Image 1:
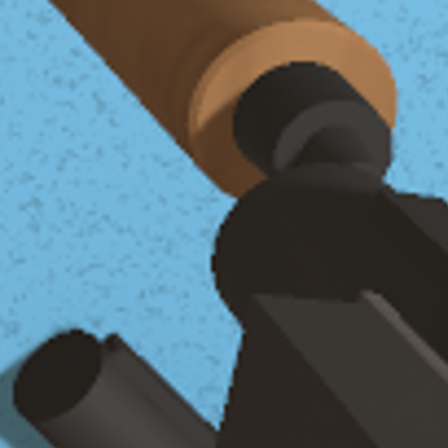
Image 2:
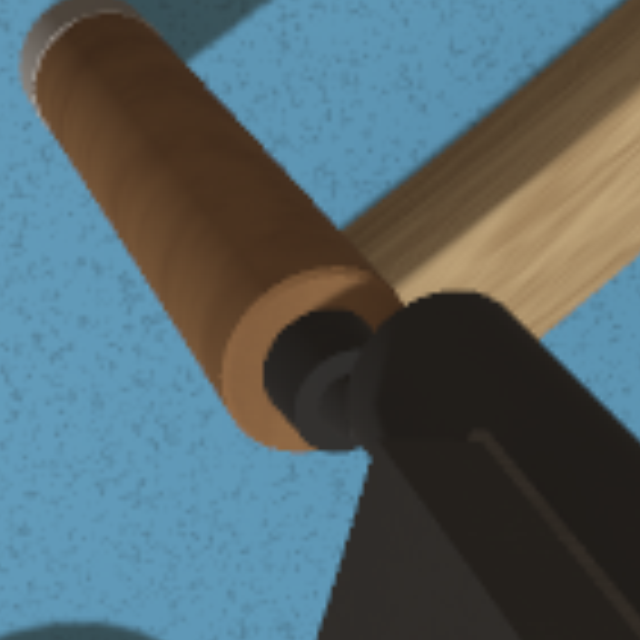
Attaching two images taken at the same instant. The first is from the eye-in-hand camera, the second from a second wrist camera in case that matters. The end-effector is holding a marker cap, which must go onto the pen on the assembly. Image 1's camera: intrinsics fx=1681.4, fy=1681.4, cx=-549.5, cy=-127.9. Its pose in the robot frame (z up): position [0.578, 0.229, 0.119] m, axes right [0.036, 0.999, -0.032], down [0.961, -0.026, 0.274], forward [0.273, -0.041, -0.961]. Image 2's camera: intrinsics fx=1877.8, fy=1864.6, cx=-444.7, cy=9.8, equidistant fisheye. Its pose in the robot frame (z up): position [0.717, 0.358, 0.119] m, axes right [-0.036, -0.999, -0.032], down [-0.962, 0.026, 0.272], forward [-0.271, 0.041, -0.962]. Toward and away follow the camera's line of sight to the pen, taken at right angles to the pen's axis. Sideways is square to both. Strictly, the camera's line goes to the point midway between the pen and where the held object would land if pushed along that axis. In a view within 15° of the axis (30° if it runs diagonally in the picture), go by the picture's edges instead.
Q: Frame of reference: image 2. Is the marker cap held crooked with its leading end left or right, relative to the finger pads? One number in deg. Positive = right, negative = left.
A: 0
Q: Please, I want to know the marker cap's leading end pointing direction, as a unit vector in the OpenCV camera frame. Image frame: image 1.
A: [0.03, -0.29, 0.96]
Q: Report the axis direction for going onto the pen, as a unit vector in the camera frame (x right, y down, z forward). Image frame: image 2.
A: [0.03, -0.27, 0.96]
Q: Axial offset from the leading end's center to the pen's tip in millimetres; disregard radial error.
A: 2.2 mm
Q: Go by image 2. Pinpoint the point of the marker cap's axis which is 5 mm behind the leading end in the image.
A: (460, 407)
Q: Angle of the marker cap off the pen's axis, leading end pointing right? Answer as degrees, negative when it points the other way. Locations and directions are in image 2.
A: -1
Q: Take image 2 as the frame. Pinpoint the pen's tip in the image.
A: (368, 428)
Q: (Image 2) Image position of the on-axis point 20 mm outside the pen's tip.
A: (459, 554)
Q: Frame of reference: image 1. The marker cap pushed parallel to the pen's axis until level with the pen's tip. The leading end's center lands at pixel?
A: (299, 238)
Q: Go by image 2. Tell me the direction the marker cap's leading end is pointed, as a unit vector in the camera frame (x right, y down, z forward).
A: [0.03, -0.26, 0.97]
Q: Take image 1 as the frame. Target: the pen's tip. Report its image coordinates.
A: (361, 180)
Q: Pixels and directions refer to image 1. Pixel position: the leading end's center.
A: (310, 251)
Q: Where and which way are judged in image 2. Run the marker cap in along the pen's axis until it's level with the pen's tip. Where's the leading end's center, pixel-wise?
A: (426, 368)
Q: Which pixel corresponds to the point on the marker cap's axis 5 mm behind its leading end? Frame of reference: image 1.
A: (339, 282)
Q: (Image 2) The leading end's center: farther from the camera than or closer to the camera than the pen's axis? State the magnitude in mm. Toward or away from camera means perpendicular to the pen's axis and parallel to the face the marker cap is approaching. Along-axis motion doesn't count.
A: Closer, 1.0 mm
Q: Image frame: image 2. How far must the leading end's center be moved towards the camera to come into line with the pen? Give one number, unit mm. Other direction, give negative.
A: -1.0
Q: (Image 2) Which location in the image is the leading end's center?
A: (436, 380)
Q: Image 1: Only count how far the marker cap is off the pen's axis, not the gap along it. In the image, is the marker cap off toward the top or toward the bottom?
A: Bottom
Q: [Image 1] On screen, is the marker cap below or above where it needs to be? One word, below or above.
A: below
